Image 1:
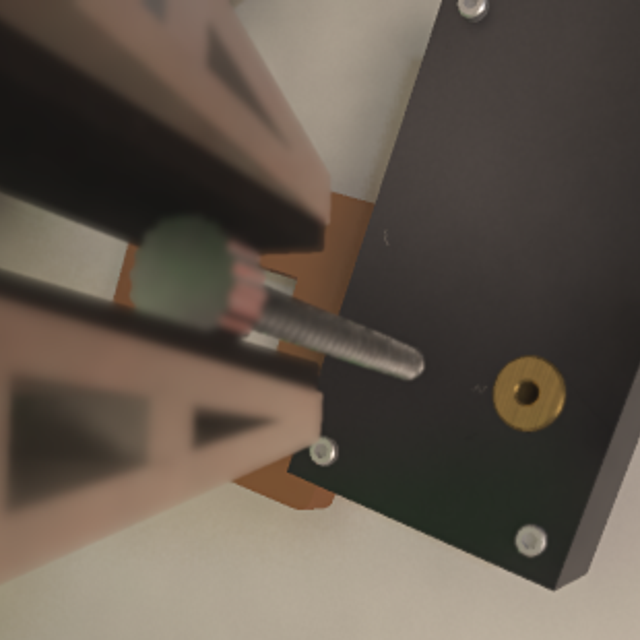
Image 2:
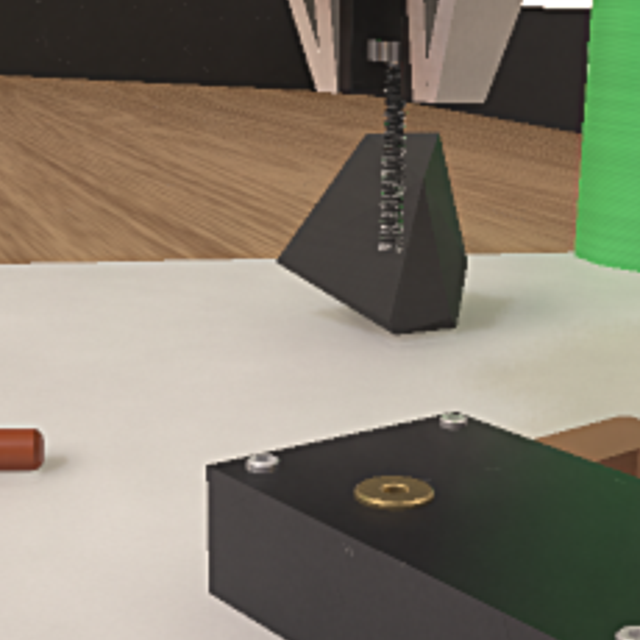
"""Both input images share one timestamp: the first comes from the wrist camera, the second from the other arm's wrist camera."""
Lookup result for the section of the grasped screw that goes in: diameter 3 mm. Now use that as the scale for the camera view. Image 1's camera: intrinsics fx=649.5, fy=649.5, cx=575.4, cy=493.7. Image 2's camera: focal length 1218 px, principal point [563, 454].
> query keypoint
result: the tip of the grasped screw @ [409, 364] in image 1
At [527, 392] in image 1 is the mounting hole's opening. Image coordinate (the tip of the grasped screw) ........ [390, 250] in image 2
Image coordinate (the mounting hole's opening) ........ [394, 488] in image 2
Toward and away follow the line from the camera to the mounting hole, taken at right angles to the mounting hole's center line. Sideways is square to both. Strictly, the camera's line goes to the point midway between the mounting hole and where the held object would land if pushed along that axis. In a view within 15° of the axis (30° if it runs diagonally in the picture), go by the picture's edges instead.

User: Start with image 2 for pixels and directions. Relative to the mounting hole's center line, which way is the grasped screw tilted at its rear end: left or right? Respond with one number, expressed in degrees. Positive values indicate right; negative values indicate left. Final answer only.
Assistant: 0
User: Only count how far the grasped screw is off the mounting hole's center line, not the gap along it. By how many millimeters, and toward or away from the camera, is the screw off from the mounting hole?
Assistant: 1.3 mm away from the camera.
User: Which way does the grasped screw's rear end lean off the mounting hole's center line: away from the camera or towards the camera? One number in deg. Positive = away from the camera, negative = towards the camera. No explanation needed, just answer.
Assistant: 0
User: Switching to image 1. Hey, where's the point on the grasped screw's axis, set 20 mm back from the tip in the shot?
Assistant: [247, 303]
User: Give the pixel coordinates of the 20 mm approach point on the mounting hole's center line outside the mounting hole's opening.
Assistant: [466, 366]
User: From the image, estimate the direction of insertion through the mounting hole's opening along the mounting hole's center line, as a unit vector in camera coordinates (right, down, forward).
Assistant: [0.25, -0.01, 0.97]
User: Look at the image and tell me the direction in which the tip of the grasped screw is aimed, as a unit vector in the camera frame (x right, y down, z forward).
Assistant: [0.25, -0.01, 0.97]
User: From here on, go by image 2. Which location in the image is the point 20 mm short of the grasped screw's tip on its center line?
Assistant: [395, 84]
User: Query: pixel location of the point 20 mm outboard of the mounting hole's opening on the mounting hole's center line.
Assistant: [399, 342]
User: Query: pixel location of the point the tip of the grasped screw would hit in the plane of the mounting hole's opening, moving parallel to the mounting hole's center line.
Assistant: [384, 484]
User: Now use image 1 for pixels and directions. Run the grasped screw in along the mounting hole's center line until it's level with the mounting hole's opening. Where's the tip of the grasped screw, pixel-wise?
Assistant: [523, 406]
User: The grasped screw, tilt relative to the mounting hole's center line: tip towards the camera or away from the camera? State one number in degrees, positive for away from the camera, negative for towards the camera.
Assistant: 0
